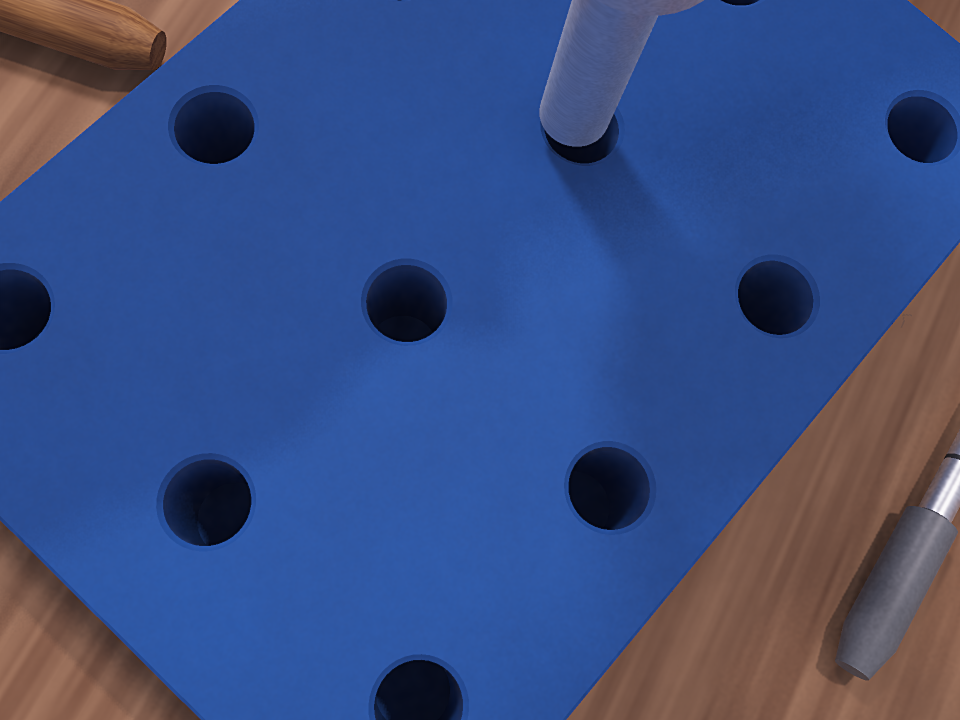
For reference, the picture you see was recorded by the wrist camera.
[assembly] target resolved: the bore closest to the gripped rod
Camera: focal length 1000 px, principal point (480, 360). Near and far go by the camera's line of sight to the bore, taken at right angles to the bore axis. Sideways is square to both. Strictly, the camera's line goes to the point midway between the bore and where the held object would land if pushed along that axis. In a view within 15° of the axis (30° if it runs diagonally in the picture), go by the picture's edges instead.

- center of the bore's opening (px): (582, 126)
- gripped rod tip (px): (574, 114)
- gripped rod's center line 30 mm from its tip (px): (614, 7)
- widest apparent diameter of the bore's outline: 76 px
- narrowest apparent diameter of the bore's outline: 68 px
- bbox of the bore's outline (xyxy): [545, 92, 619, 161]
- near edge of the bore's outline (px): (569, 158)
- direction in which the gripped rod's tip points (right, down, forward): [-0.09, 0.24, 0.97]
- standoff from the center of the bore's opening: 5.3 mm
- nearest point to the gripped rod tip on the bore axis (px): (588, 111)
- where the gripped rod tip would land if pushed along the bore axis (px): (568, 129)
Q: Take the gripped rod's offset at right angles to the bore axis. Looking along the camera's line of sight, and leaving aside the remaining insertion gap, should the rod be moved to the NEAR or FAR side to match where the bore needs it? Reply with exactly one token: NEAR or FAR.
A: FAR
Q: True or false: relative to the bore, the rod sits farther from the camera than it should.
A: False
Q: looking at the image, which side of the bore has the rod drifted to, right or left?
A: left
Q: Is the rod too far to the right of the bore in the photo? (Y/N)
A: N
